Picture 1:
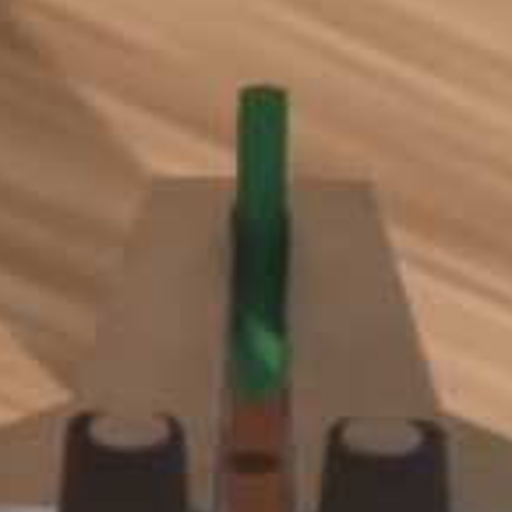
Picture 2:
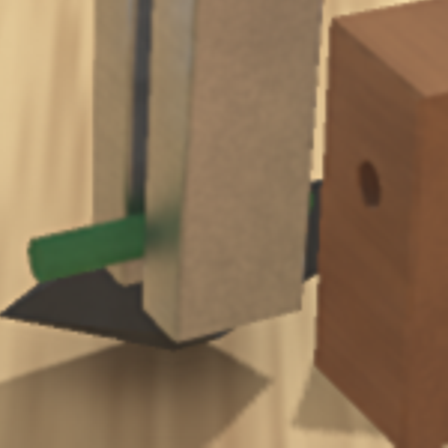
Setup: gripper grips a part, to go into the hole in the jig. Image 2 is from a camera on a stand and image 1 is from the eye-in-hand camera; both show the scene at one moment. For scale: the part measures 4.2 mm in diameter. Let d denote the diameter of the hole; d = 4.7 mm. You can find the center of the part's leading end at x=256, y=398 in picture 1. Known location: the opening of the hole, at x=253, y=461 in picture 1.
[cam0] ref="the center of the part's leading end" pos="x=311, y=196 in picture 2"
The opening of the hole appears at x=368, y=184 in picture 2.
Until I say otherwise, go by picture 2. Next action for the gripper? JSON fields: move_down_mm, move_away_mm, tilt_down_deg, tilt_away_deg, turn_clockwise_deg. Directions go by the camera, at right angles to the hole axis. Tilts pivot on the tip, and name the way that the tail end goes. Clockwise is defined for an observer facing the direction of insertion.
{"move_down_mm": 0.1, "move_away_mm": -0.1, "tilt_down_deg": 0, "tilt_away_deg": 0, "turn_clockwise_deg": 0}

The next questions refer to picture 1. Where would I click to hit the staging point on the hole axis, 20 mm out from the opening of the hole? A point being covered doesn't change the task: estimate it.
x=258, y=250

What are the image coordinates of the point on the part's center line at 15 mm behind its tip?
x=259, y=238

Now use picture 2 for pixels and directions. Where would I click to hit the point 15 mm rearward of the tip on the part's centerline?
x=166, y=230

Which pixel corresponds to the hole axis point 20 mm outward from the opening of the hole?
x=178, y=228

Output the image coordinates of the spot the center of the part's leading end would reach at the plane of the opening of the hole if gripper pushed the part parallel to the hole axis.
x=368, y=183

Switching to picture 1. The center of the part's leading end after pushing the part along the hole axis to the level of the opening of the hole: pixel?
x=254, y=461

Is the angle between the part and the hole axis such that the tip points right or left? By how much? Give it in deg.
0°
